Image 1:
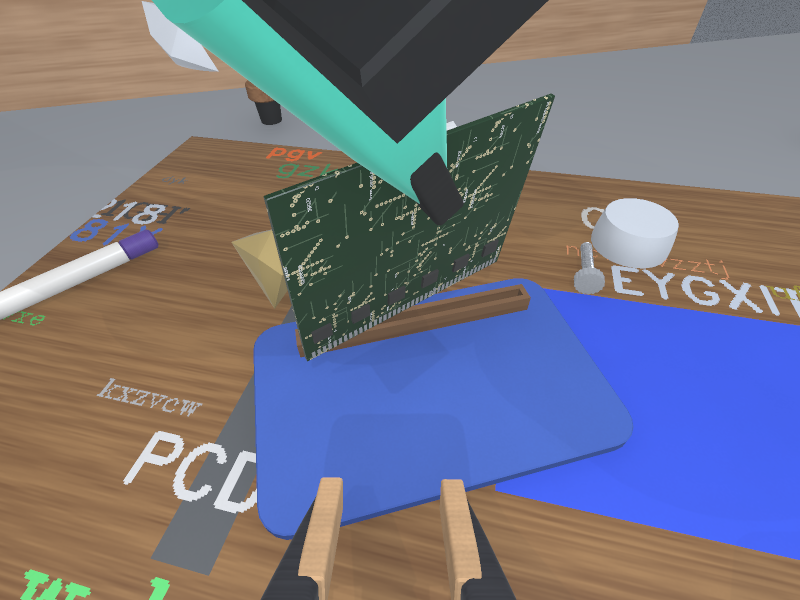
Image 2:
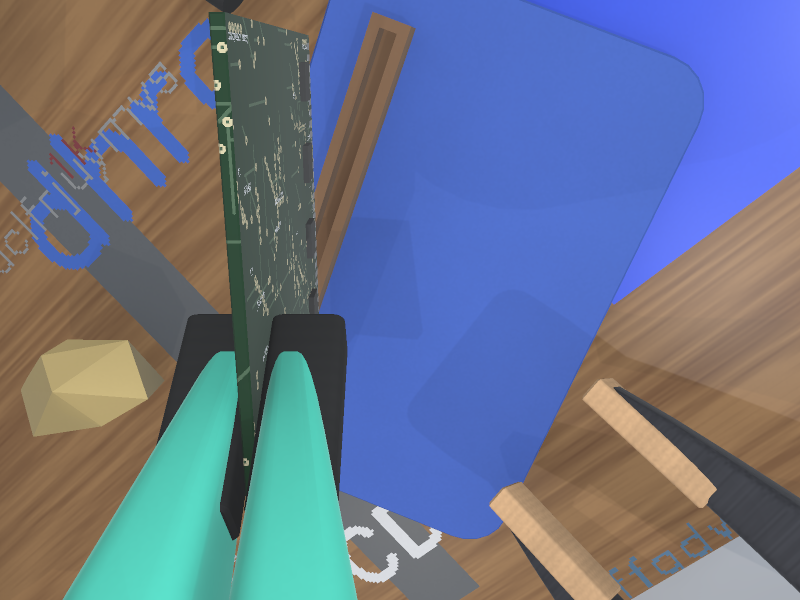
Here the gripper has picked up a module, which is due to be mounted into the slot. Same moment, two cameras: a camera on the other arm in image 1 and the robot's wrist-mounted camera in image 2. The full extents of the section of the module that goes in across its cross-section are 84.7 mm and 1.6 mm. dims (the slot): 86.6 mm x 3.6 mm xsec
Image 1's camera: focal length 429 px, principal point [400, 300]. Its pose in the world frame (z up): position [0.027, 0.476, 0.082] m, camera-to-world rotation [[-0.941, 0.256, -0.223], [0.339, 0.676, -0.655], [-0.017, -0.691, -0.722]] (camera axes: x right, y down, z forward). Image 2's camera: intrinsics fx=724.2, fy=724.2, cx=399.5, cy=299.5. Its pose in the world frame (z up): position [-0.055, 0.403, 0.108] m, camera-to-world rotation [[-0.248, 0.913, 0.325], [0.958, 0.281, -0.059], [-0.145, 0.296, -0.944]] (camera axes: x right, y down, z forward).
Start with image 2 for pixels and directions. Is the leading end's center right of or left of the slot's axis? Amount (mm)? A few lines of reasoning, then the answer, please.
Leading end at [313, 253], slot at [320, 235]
Gap along the axis ≈ 5.7 mm
Pushed straight in, it lands at [319, 247]
Its miss has a component of 1.1 px left
Scale that way ≈ 4.57 px/mm
Offset = 1.1 / 4.57 = 0.2 mm
Final answer: 0.2 mm left
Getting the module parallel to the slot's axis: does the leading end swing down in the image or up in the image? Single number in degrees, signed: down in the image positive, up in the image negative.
1
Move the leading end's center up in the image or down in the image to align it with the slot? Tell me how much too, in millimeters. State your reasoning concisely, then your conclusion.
Leading end at [313, 253], slot at [320, 235]
Gap along the axis ≈ 5.7 mm
Pushed straight in, it lands at [319, 247]
Its miss has a component of 12.2 px down in the image
Scale that way ≈ 4.59 px/mm
Offset = 12.2 / 4.59 = 2.7 mm
Final answer: 2.7 mm up
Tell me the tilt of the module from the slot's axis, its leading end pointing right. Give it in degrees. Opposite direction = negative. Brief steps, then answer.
Leading end at [313, 253]
50 mm back along its center line: [272, 343]
If it were straight, that would be at [221, 336]
The difference has a component of 49.3 px right
At about 6.81 px/mm, that's 49.3 / 6.81 = 7.2 mm
Its back end leans asin(7.2 / 50) = 8° that way, so its leading end points left
Final answer: -8
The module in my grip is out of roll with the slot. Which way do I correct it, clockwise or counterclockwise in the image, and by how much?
Clockwise, by 20°.
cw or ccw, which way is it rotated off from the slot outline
ccw
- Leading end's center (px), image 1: [410, 305]
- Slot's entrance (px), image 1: [416, 313]
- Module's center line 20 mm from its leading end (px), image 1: [414, 270]
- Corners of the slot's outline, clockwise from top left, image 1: [302, 332], [518, 288], [522, 294], [302, 339]
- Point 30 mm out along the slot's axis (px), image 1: [417, 252]
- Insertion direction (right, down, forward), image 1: [0.02, 0.69, 0.72]
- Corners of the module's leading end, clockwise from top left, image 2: [300, 46], [309, 46], [323, 428], [316, 428]
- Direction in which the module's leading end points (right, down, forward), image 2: [0.00, -0.31, 0.95]
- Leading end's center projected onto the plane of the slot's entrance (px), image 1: [410, 315]
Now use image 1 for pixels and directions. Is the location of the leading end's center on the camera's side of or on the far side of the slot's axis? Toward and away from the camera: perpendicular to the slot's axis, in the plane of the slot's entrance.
Camera's side
